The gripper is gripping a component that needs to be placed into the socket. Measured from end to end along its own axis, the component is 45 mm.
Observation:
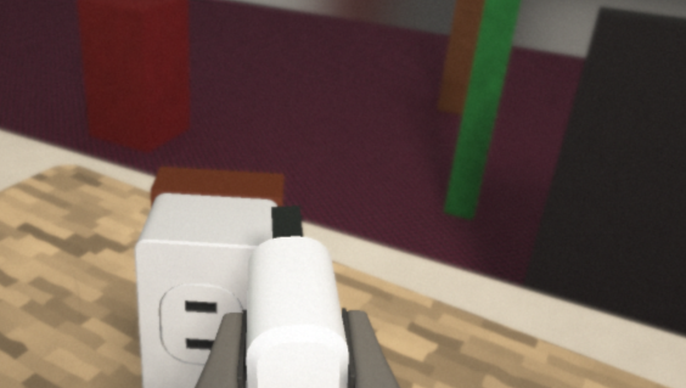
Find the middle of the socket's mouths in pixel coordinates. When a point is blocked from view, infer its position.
(201, 326)
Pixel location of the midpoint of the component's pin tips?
(286, 232)
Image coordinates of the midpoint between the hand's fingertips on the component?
(294, 323)
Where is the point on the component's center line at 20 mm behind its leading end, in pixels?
(290, 289)
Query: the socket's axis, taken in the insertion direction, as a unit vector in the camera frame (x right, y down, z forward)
[0.03, -0.44, 0.90]
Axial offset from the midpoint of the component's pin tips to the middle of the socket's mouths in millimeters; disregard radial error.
11 mm
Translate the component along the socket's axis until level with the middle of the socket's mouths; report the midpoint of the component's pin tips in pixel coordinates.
(287, 208)
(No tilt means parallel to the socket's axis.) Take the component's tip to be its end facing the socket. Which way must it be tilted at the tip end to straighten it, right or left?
right
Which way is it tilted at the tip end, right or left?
left
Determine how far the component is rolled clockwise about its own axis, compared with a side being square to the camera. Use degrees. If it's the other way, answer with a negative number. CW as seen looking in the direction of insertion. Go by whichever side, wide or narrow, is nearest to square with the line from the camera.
2
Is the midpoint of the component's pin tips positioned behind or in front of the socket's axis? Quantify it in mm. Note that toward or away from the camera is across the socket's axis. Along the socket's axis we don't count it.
39 mm in front
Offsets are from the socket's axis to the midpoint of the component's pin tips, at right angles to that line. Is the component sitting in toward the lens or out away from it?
in
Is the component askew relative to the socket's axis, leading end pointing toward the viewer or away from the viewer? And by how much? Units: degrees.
1° toward
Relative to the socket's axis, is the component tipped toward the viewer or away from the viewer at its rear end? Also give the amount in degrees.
1° away
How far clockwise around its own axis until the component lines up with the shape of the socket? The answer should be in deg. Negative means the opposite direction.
5
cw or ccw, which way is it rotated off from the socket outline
ccw
